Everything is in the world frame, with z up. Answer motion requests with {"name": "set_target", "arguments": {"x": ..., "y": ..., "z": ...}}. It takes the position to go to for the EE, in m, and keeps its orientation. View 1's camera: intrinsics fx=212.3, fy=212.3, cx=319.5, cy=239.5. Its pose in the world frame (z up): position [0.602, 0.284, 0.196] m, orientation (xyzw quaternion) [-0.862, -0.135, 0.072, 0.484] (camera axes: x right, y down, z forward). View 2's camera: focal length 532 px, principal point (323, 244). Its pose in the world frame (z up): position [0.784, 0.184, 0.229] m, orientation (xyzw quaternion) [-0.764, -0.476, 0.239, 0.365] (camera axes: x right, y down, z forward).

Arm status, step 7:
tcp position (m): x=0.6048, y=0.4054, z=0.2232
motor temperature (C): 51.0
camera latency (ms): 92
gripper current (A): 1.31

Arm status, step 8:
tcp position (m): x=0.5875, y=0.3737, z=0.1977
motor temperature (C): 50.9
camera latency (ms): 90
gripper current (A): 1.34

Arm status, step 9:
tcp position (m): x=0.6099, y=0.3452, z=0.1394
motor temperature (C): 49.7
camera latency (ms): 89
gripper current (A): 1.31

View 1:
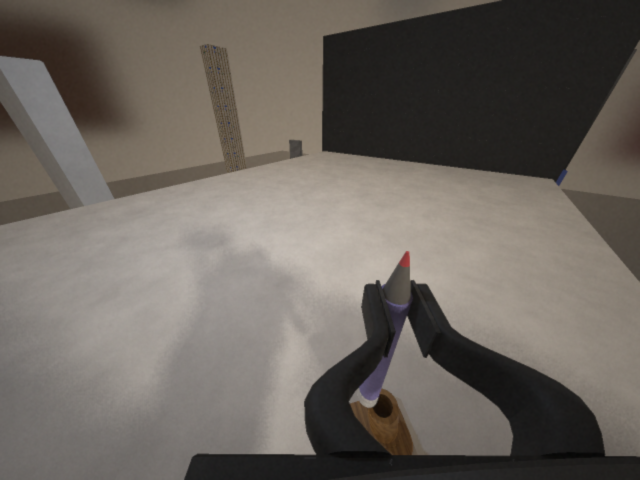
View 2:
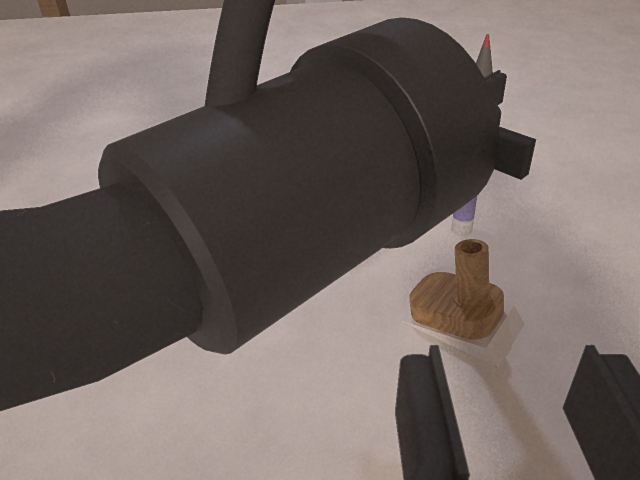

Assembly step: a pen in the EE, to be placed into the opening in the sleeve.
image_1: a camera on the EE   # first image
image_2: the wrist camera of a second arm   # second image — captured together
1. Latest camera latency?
89 ms
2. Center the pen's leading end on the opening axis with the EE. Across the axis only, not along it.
{"name": "set_target", "arguments": {"x": 0.6178, "y": 0.3450, "z": 0.1408}}
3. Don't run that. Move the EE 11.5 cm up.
{"name": "set_target", "arguments": {"x": 0.6099, "y": 0.3452, "z": 0.2544}}
